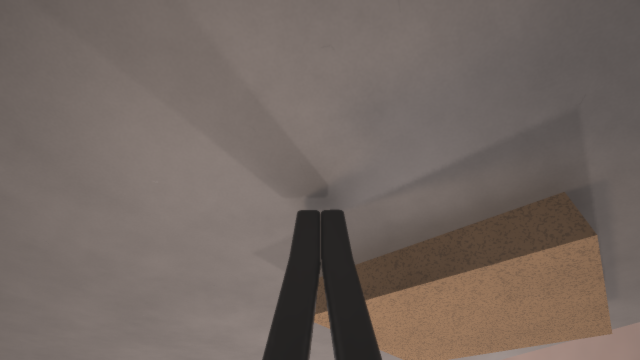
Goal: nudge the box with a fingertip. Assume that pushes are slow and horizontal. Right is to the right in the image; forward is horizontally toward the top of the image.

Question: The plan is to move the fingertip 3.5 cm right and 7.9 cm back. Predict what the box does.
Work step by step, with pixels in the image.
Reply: The push goes from [320, 217] to [377, 292].
In the image, it goes mostly down.
The center of mass is at [463, 309]. Projected to the push's height, it's at [461, 301].
The push's line passes left of the center of mass.
Pushing down, left of the center of mass, turns it counterclockwise.
Answer: It slides, and turns counterclockwise by about 15° (seen from above).
